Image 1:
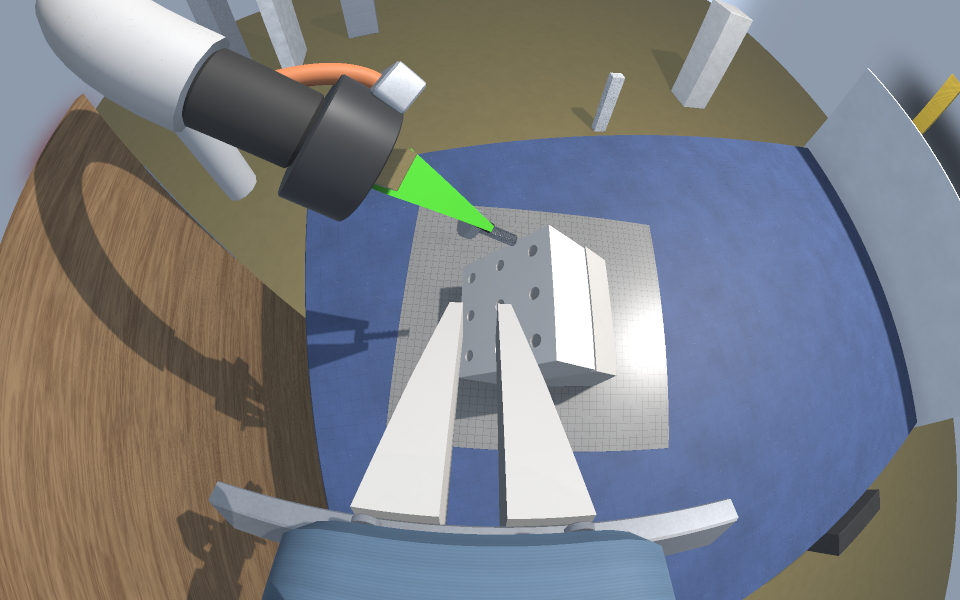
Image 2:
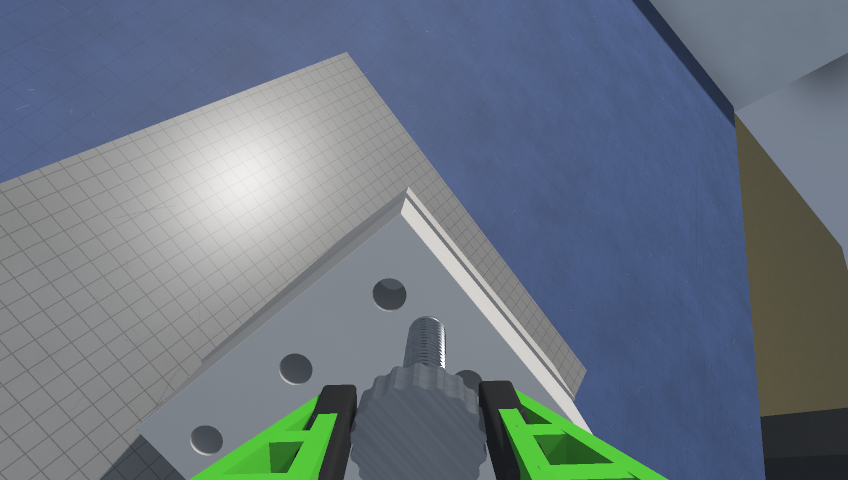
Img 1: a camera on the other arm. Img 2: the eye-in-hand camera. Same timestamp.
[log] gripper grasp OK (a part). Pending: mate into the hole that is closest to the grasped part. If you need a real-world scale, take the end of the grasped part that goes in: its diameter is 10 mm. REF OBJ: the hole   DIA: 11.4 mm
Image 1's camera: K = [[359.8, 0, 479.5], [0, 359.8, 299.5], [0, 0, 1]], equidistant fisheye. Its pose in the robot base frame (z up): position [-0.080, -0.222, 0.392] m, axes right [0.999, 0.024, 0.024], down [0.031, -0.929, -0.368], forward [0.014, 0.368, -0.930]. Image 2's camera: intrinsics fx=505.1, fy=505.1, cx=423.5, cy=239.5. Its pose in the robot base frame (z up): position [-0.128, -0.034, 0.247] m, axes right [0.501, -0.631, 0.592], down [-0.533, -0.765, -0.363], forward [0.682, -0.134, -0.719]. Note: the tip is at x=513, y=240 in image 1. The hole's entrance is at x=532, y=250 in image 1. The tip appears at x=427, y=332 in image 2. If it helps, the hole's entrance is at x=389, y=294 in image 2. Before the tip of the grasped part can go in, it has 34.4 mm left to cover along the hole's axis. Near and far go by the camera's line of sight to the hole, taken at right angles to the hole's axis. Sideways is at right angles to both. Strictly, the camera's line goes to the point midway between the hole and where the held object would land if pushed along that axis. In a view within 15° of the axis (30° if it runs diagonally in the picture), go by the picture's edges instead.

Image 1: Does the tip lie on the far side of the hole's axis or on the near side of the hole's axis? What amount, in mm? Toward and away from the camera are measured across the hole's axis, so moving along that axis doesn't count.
12 mm to the near side

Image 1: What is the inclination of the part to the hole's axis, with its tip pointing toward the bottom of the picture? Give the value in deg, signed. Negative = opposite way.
-4.5

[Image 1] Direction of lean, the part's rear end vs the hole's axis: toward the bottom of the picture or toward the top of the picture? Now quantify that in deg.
4.5° down

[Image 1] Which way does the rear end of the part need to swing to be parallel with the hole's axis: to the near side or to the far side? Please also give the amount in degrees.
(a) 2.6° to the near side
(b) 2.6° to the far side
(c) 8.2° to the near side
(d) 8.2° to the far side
a

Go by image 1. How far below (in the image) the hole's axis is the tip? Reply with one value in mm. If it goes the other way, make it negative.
0
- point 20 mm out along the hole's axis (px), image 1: x=517, y=242
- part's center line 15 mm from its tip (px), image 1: x=499, y=234
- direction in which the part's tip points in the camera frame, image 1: [0.80, 0.21, 0.57]
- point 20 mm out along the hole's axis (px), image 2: x=385, y=313
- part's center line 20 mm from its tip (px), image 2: x=424, y=369
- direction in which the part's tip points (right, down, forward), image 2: [0.04, -0.24, 0.97]
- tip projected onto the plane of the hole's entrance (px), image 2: x=425, y=296
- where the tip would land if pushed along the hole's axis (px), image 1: x=540, y=255

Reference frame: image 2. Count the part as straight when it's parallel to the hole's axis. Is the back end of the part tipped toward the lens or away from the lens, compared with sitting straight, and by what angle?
Away from the lens, 4.6°

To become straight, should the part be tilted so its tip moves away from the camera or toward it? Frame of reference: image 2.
It should be tilted so its tip moves away from the camera.
